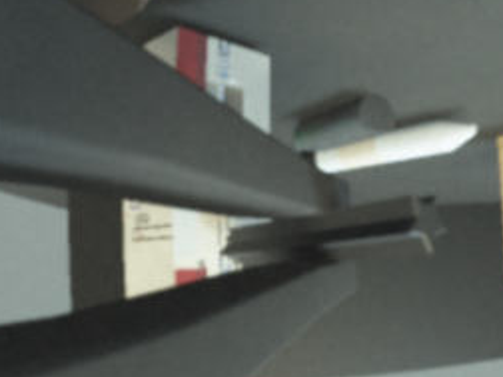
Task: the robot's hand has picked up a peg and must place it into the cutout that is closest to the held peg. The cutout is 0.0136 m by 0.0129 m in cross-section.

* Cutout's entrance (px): [235, 247]
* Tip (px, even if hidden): [240, 246]
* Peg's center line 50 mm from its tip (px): [357, 231]
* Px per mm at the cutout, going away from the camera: 2.5
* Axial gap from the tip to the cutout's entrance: 4 mm
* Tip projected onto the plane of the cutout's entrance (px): [232, 246]
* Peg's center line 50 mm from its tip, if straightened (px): [377, 238]
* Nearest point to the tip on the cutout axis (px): [243, 246]
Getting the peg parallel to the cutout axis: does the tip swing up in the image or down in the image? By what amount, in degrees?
Up, 2 degrees
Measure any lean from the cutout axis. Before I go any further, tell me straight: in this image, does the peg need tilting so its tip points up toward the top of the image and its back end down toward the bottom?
Yes
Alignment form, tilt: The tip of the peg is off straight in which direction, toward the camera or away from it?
The tip is off straight by 8° away from the camera.
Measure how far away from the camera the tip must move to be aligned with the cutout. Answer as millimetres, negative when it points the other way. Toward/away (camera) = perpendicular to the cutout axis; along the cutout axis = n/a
1
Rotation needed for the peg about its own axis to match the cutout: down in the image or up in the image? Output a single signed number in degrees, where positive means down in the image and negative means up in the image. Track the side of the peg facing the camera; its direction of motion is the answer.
-2
